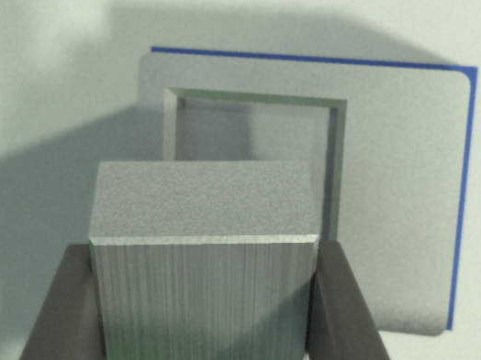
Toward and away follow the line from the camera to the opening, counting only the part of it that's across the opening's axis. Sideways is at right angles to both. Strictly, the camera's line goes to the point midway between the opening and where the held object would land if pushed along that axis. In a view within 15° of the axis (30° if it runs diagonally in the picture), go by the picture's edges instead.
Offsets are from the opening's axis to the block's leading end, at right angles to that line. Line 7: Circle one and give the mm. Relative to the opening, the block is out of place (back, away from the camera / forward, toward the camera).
Back, away from the camera, 3.0 mm
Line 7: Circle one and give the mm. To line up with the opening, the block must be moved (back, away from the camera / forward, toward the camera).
Forward, toward the camera, 3.0 mm
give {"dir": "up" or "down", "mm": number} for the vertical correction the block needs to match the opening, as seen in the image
{"dir": "up", "mm": 4.5}
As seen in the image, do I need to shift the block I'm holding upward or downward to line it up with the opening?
upward
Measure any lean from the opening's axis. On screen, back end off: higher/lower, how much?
Lower, 33°
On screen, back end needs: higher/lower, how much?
Higher, 33°
